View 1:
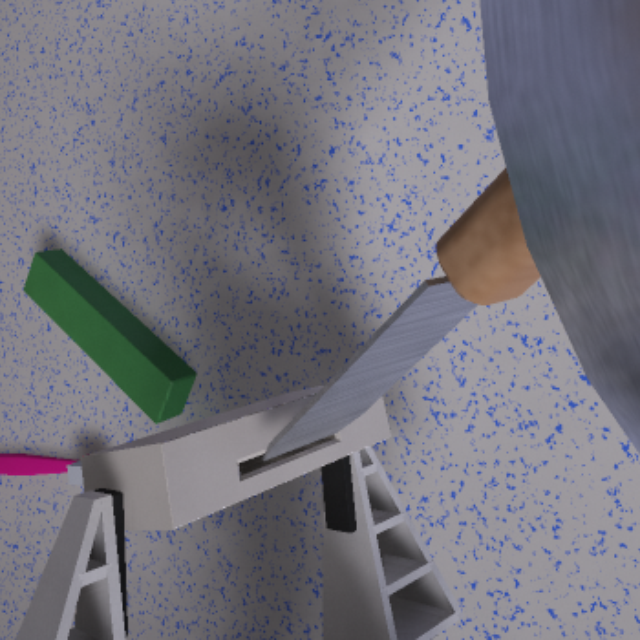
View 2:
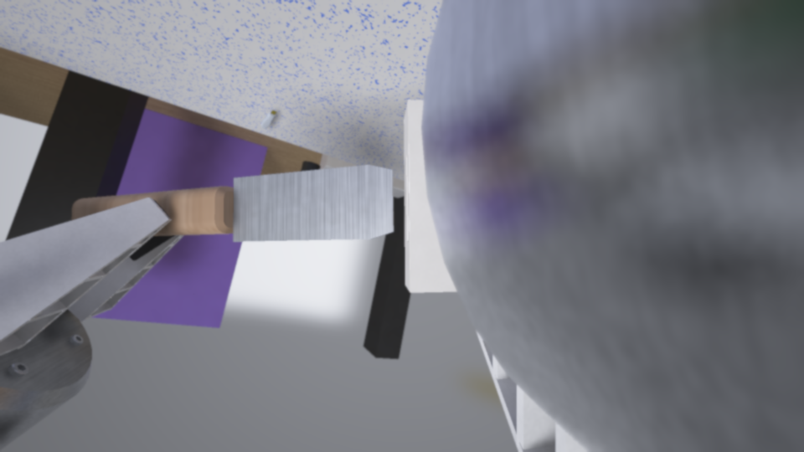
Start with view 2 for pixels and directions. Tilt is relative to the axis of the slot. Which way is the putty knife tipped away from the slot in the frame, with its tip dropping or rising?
rising
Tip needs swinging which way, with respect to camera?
Away from the camera.
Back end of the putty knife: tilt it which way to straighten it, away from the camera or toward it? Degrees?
Toward the camera, 22°
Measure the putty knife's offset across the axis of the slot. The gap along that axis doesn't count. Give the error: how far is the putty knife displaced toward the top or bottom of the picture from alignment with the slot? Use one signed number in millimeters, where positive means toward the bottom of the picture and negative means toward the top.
+0.7 mm
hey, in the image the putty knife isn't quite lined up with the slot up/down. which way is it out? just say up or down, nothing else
down
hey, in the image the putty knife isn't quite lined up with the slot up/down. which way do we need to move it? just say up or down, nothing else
up
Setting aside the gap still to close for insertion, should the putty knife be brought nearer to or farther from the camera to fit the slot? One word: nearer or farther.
nearer
